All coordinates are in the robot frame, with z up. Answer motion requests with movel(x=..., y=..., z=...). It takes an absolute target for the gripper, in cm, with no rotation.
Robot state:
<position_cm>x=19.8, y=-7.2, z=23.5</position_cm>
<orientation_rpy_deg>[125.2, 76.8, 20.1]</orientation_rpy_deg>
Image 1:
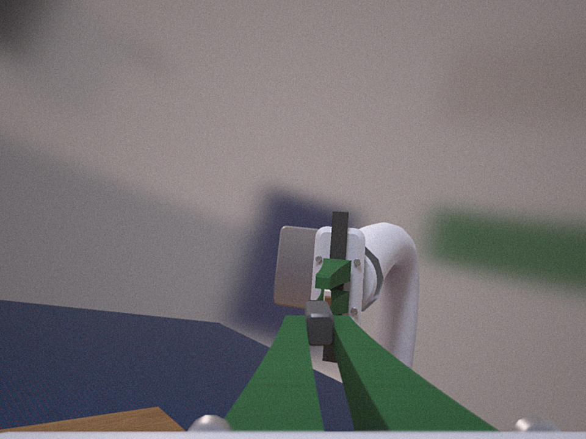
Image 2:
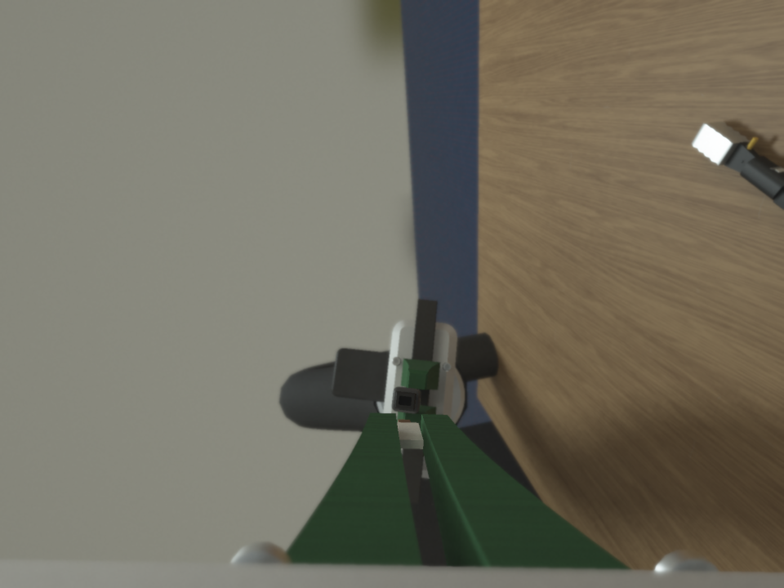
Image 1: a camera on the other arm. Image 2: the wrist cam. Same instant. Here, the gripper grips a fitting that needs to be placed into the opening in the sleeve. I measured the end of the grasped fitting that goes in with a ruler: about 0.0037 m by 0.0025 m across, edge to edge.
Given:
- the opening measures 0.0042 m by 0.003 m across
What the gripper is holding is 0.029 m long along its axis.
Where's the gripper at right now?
x=19.8, y=-7.2, z=23.5
